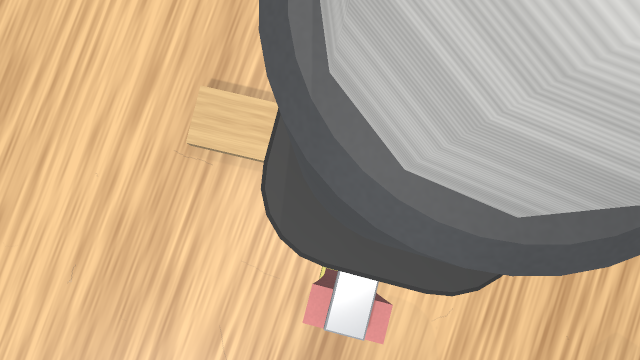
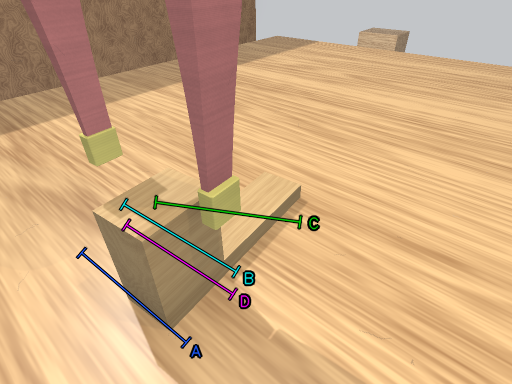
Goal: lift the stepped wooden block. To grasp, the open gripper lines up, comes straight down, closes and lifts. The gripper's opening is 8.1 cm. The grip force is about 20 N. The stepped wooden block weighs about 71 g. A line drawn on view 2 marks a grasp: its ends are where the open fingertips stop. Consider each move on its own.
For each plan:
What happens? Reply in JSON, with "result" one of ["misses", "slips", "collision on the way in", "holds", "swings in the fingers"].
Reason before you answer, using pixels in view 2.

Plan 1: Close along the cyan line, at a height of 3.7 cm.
Open fingertips: (123, 204) and (236, 271)
Way in: clear.
The fingers overlap it by 2.3 cm from their tips.
Width at the pads: 3.2 cm
Once gripped, the pads press on it head-on.
Weight: about 71 g
Center of mass: (197, 235), 1.6 cm horizontally from the middle of where it's gripped
The pads can hold that.
Answer: {"result": "holds"}

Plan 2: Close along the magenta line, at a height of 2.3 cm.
Open fingertips: (126, 224) and (233, 294)
Way in: clear.
The fingers overlap it by 3.8 cm from their tips.
Width at the pads: 3.2 cm
Once gripped, the pads press on it head-on.
Weight: about 71 g
Center of mass: (197, 235), 1.7 cm horizontally from the middle of where it's gripped
The pads can hold that.
Answer: {"result": "holds"}

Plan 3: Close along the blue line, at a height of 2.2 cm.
Open fingertips: (81, 252) and (186, 342)
Way in: clear.
The fingers overlap it by 3.9 cm from their tips.
Width at the pads: 3.2 cm
Once gripped, the pads press on it head-on.
Weight: about 71 g
Center of mass: (197, 235), 4.0 cm horizontally from the middle of where it's gripped
The pads can hold that.
Answer: {"result": "holds"}
